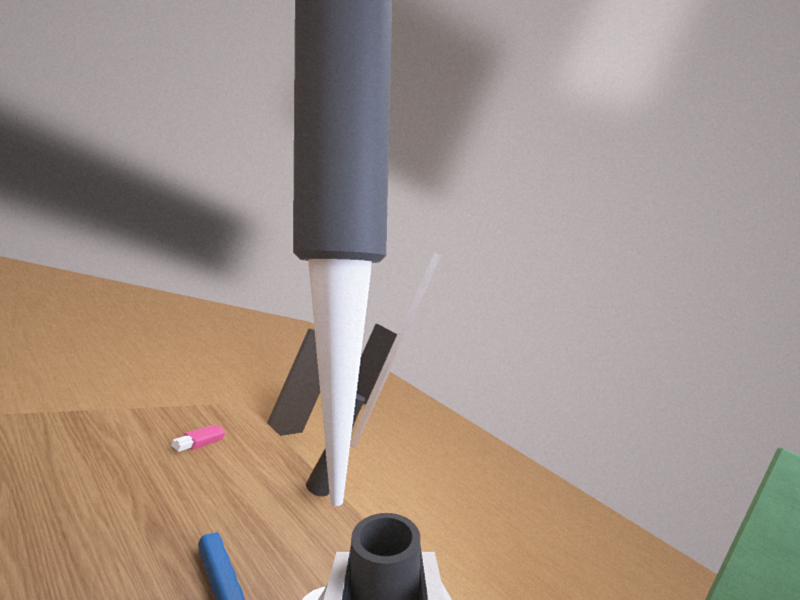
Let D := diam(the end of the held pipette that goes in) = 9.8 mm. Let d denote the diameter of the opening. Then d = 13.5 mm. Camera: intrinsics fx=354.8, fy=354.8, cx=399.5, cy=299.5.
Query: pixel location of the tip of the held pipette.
[336, 502]
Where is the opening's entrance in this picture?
[386, 535]
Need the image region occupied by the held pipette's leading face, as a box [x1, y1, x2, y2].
[330, 498, 342, 506]
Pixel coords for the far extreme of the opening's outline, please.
[384, 517]
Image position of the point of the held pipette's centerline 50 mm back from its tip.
[341, 190]
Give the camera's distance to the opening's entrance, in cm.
10.8 cm
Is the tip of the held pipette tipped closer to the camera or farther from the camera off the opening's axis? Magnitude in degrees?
0°
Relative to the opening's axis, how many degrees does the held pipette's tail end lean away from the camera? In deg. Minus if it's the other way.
0
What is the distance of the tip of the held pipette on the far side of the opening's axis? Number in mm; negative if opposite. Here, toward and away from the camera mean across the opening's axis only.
-29.6
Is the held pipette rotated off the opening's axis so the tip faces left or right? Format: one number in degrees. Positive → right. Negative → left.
0
